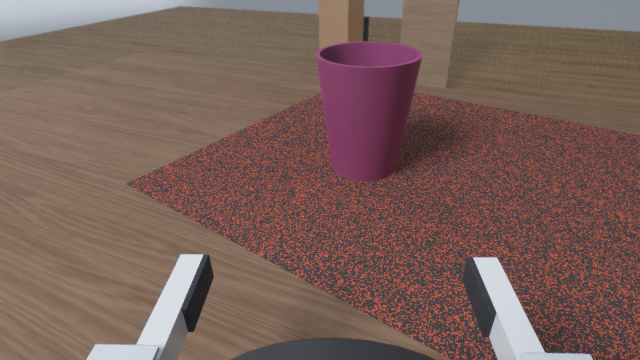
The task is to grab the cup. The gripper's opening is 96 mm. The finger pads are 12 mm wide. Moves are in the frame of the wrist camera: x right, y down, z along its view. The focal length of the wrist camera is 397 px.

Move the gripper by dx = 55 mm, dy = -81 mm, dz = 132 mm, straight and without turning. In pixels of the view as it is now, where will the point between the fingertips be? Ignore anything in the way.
(405, 112)

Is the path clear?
Yes

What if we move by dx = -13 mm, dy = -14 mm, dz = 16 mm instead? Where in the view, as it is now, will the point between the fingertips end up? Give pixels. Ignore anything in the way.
(304, 224)

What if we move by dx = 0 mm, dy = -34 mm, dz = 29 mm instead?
(333, 178)

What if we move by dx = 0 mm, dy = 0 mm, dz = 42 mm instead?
(332, 247)
